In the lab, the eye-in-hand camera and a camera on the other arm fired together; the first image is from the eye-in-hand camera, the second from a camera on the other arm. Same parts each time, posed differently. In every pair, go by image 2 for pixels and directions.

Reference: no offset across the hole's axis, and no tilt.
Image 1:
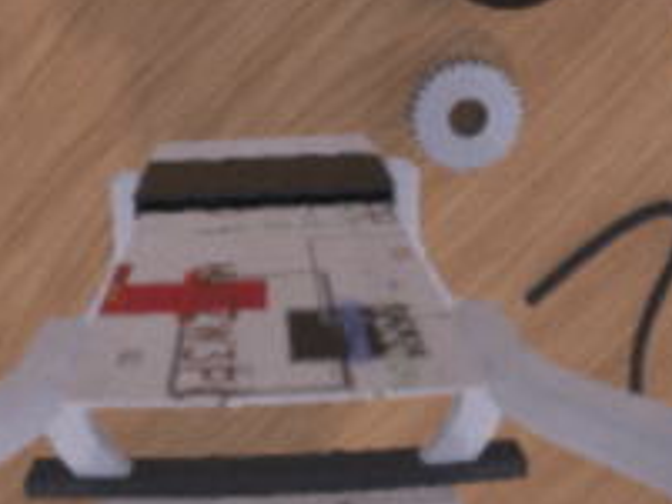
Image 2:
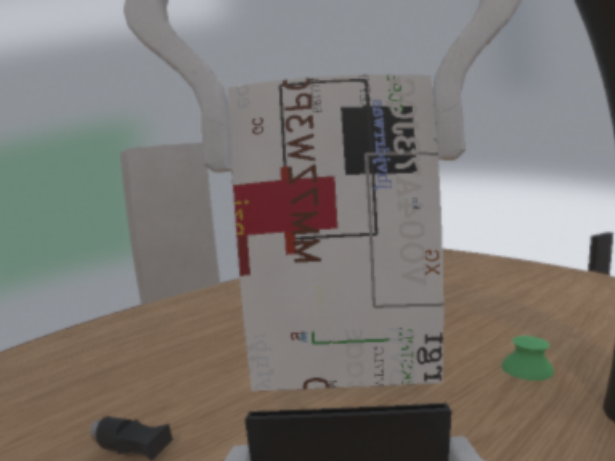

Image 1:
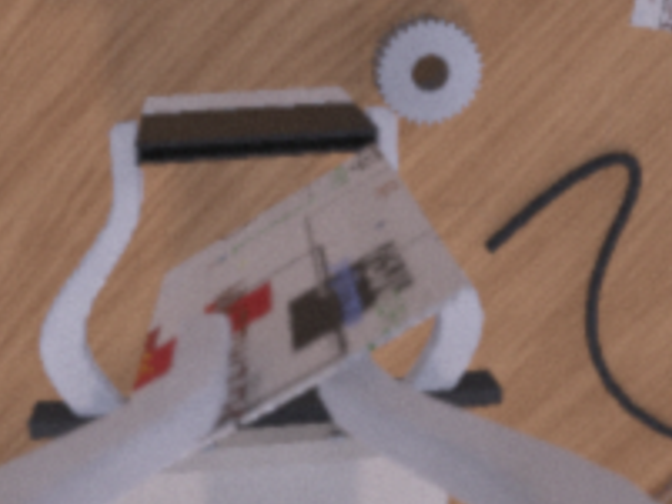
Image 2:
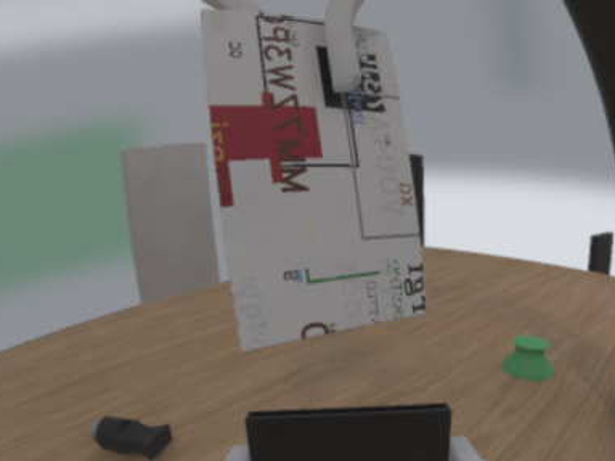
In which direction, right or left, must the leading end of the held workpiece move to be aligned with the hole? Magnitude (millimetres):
left, 0.2 mm

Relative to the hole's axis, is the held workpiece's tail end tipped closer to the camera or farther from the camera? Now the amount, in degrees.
farther, 2°

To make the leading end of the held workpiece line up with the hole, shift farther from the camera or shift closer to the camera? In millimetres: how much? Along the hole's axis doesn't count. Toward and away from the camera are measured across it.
farther, 8.0 mm

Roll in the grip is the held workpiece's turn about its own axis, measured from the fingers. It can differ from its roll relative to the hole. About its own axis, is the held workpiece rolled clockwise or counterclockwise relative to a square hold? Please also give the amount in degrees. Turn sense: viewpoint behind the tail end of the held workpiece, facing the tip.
counterclockwise, 30°
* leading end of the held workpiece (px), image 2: (345, 329)

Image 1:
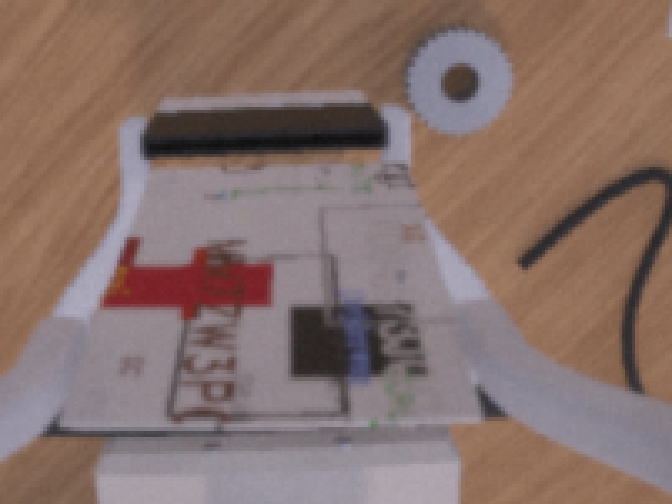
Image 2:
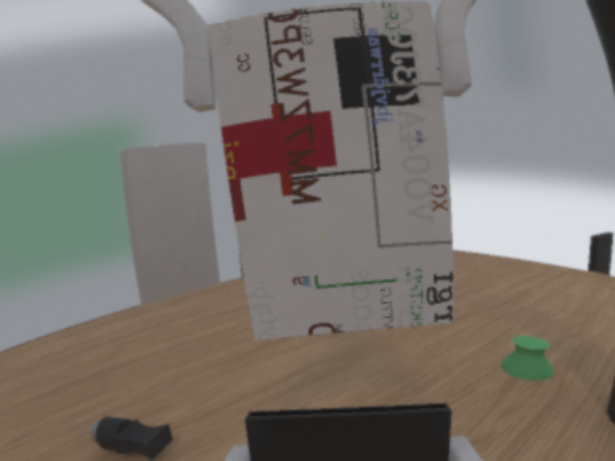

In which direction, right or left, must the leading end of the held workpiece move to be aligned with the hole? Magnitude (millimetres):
left, 2.7 mm

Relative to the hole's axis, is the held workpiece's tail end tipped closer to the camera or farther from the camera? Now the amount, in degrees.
closer, 9°

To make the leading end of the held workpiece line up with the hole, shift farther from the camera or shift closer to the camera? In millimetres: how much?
farther, 0.7 mm

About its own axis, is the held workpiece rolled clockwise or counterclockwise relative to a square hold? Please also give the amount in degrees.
0°
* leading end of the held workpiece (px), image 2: (354, 330)

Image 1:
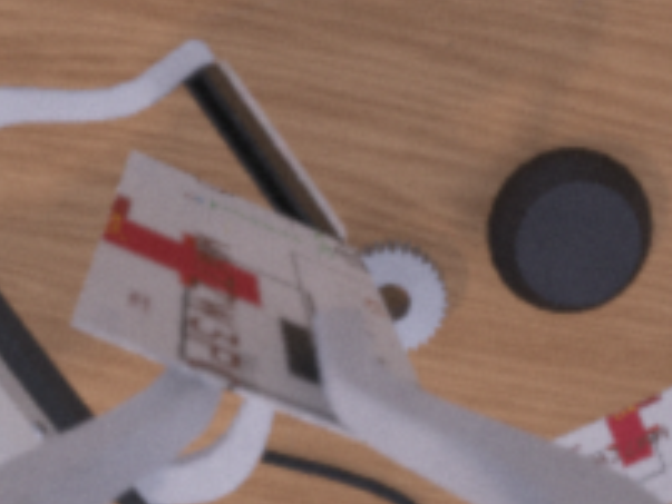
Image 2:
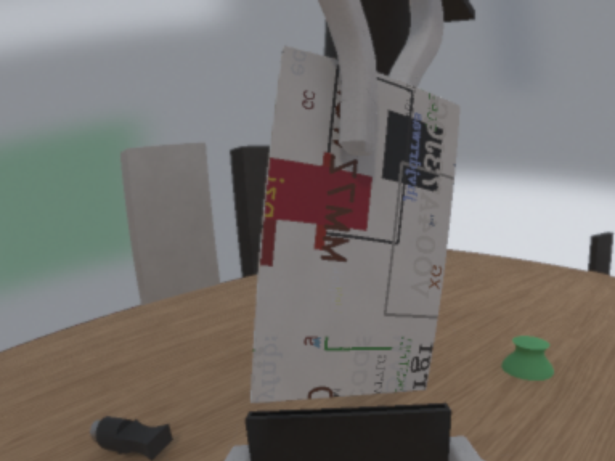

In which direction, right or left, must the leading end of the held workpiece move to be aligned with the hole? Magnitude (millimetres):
left, 0.2 mm

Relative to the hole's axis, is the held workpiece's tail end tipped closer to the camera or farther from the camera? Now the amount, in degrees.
farther, 1°

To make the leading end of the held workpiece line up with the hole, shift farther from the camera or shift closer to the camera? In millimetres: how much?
farther, 5.5 mm

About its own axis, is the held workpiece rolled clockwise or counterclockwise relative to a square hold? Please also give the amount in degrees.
clockwise, 28°
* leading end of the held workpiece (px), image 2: (348, 395)
